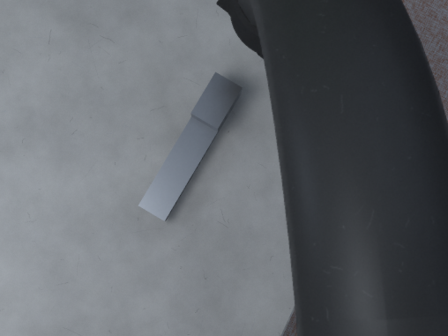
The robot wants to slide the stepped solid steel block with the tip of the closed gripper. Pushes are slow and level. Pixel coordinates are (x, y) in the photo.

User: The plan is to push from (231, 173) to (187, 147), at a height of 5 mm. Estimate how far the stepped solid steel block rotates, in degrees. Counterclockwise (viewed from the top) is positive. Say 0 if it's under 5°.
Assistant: -23
